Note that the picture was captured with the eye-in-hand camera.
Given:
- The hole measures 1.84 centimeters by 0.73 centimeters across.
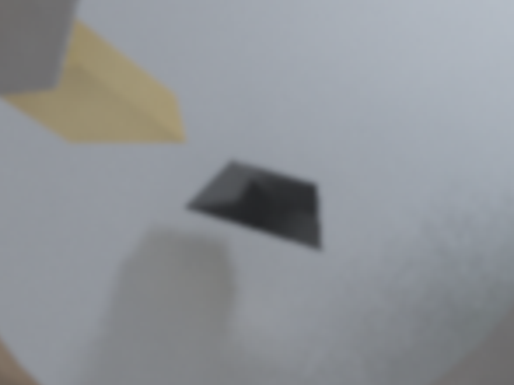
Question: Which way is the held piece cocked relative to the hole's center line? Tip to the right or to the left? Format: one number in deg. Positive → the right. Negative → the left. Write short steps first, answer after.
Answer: Tip at (135, 121)
10 mm back along its center line: (84, 85)
If it were straight, that would be at (95, 87)
The difference has a component of 12.3 px to the left
At about 8.97 px/mm, that's 12.3 / 8.97 = 1.4 mm
Its back end leans asin(1.4 / 10) = 8° that way, so its tip points to the right
Answer: 8

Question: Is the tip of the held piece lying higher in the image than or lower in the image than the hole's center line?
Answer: higher

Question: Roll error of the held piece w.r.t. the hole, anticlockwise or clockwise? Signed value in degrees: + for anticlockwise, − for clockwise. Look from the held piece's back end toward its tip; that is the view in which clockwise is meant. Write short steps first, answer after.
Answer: Across its tip, its midline runs from (130, 144) to (140, 99)
Matched to the hole, that would run from (126, 143) to (144, 99)
So it's rolled about 12° anticlockwise
Answer: 12

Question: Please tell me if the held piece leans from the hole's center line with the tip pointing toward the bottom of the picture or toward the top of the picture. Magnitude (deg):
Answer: down, 3 degrees
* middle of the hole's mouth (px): (262, 200)
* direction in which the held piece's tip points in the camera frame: [0.60, 0.27, 0.76]
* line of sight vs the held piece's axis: 40 degrees
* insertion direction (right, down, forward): [0.48, 0.24, 0.84]
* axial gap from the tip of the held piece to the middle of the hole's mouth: 16.1 mm
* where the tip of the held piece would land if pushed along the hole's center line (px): (189, 169)
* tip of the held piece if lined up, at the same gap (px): (212, 153)
